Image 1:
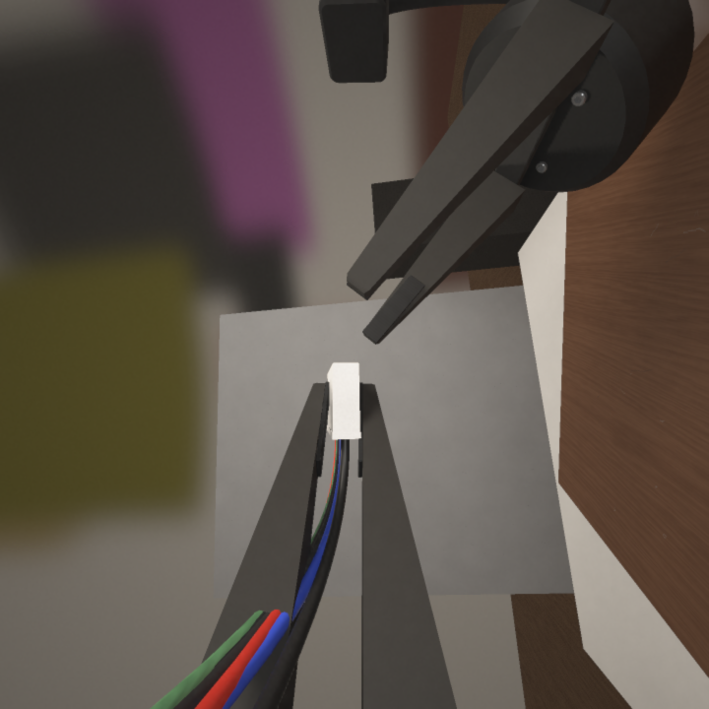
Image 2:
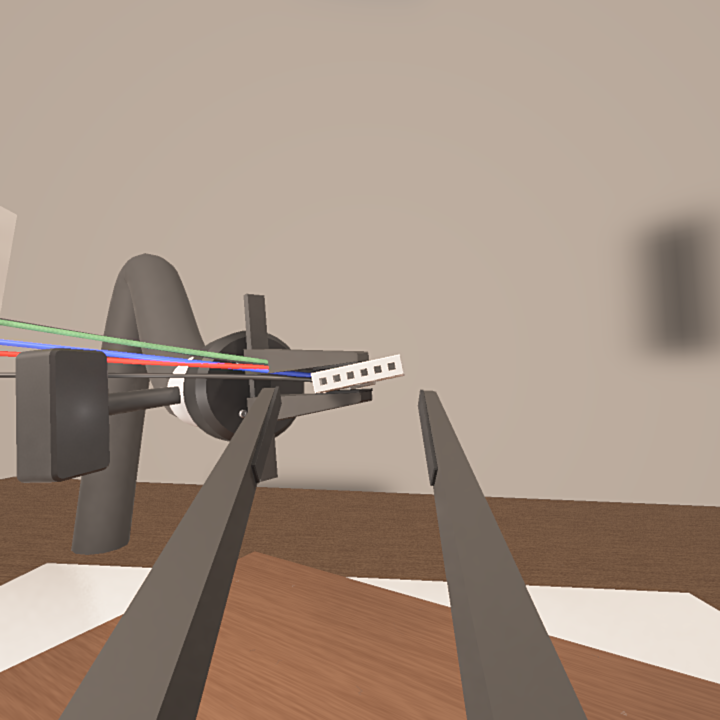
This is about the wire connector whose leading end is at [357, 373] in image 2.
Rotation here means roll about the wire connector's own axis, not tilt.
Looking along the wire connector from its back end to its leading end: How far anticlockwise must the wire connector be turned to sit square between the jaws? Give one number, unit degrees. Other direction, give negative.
7.1
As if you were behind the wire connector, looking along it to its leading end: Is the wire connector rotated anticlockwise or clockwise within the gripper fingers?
clockwise
